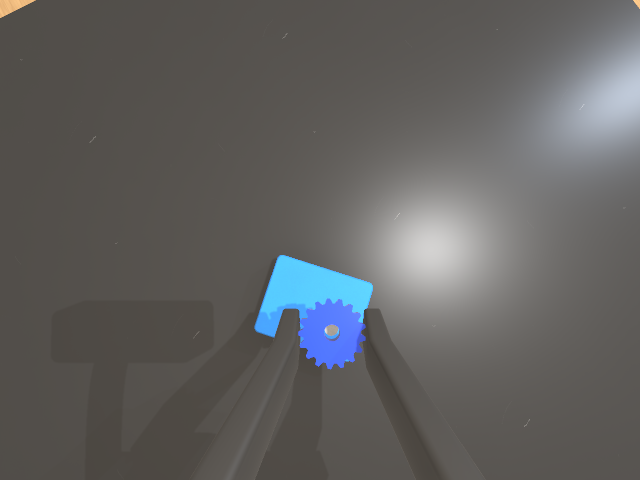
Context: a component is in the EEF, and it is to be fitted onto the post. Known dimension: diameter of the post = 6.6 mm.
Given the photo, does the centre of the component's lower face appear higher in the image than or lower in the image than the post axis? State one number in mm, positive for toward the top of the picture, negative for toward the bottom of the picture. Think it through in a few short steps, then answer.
Leading end at (331, 330), post at (331, 328)
Gap along the axis ≈ 2.7 mm
Pushed straight on, it lands at (331, 329)
Its miss has a component of 1.2 px toward the bottom of the picture
Scale that way ≈ 2.17 px/mm
Offset = 1.2 / 2.17 = 0.6 mm
Answer: -0.6
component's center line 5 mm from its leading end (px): (331, 331)
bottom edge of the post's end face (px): (331, 335)
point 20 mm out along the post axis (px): (332, 337)
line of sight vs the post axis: 9 degrees
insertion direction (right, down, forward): [0.00, 0.11, 0.99]
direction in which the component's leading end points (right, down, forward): [-0.01, 0.19, 0.98]
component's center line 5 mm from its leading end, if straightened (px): (331, 332)
